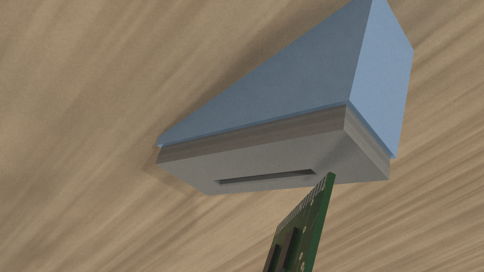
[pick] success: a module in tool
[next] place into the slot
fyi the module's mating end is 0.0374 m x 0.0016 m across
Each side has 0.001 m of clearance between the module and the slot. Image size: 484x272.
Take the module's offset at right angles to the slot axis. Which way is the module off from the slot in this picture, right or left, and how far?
Right, 13.4 mm
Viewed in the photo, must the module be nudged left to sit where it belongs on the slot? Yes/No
Yes
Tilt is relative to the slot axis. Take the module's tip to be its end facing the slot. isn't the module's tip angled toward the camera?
no
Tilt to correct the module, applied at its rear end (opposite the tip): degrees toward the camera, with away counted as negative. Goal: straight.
-8°
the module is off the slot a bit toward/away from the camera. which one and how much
toward, 16.3 mm
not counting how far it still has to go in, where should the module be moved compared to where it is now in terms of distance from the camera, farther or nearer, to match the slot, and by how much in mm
farther, 16.3 mm
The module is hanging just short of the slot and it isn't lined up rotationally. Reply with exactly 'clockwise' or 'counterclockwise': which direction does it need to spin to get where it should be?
clockwise
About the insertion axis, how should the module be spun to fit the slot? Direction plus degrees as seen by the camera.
CW 38°
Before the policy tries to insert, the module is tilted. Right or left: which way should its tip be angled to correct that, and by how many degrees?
Left, 7 degrees
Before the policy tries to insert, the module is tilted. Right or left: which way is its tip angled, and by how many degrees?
Right, 7 degrees
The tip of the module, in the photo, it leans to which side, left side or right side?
right
